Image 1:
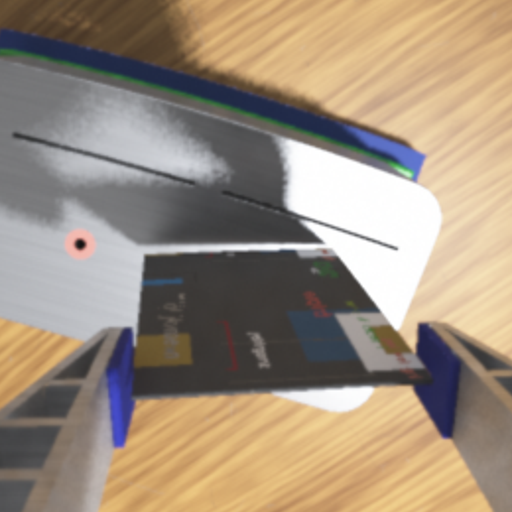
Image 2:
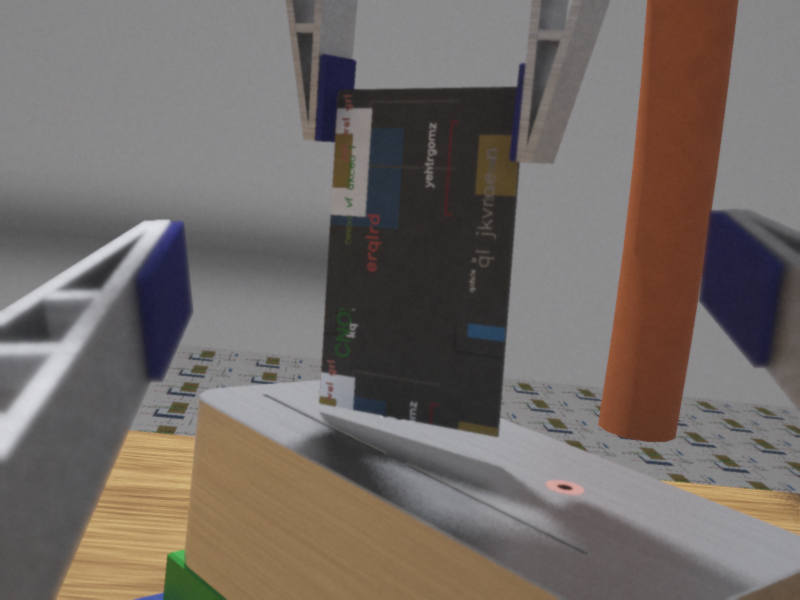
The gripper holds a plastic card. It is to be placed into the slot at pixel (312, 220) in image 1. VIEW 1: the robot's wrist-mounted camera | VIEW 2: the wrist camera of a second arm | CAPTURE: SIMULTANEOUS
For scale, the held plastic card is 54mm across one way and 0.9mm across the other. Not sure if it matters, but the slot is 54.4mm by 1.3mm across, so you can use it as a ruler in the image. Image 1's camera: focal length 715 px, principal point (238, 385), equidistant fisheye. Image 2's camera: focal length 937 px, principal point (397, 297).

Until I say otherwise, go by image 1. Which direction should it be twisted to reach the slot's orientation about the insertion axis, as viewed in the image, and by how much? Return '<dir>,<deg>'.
clockwise,18

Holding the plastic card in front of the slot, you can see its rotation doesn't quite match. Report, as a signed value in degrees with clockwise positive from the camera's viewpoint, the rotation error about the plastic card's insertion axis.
-18 degrees

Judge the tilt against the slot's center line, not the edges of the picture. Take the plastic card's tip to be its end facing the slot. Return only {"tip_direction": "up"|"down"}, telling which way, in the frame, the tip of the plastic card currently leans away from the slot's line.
{"tip_direction": "up"}

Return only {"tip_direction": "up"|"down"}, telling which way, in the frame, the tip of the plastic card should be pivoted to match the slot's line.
{"tip_direction": "down"}

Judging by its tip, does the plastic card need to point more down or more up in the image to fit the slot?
down

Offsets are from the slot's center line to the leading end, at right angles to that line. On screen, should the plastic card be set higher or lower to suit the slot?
higher

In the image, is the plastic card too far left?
Yes

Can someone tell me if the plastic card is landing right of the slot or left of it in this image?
It's landing left of it.

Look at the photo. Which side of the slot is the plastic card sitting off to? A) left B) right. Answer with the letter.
A

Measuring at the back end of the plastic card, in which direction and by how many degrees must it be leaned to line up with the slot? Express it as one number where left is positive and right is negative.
+5°

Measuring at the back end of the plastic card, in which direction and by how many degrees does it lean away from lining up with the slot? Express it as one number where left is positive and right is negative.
-5°
